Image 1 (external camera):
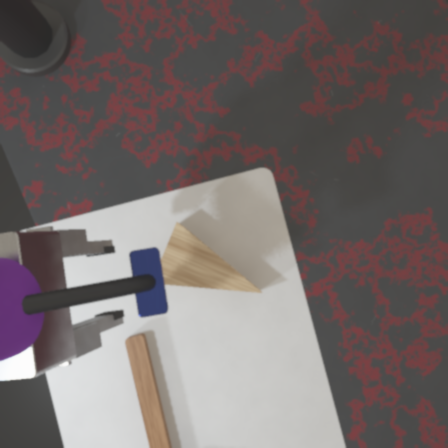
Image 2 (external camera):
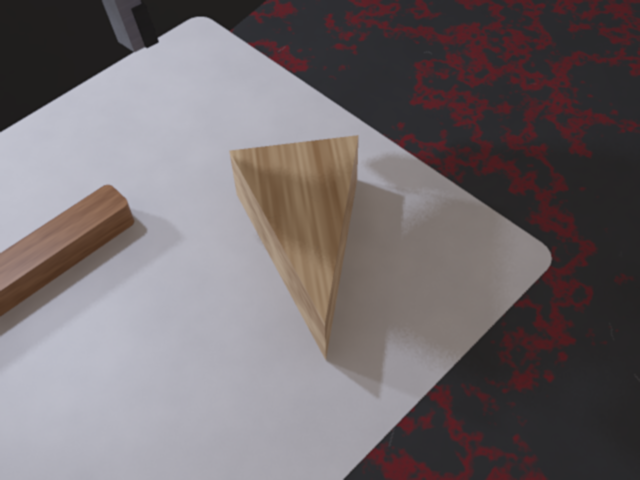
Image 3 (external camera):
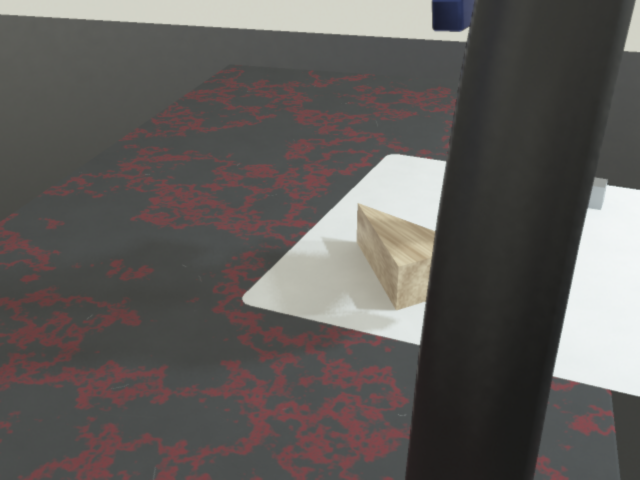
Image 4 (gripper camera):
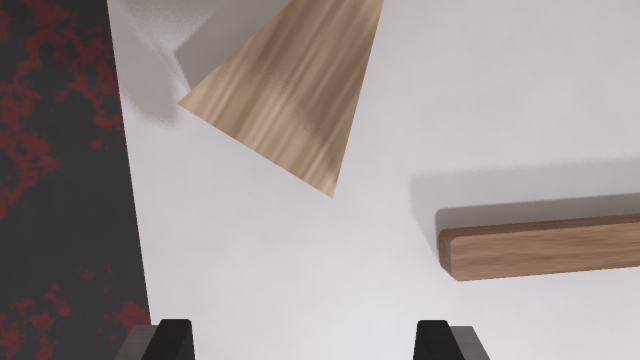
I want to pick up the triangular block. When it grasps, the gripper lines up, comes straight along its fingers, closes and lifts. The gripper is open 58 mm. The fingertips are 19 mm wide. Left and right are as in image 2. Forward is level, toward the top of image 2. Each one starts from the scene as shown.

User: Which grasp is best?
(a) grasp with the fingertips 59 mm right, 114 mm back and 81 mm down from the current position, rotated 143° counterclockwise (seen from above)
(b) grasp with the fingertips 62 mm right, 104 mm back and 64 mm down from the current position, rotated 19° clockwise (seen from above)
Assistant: (a)

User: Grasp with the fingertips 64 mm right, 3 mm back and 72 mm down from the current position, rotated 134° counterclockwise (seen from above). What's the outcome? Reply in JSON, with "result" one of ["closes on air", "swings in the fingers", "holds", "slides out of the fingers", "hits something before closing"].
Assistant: {"result": "closes on air"}

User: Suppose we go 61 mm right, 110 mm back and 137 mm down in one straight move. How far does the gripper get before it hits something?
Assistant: About 97 mm

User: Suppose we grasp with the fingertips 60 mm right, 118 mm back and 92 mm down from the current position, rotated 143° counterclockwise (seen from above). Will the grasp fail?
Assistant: No.

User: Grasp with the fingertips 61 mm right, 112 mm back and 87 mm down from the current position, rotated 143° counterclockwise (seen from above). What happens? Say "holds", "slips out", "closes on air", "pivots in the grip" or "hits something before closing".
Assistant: holds

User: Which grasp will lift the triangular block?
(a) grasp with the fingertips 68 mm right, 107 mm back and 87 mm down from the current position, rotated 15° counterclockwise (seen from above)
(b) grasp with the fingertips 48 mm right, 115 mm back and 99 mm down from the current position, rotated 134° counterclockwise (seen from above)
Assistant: (b)

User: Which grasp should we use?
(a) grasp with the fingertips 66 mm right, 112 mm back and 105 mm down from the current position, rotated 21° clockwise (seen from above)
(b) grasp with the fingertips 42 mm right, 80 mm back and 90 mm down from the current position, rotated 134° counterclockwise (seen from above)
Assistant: (a)
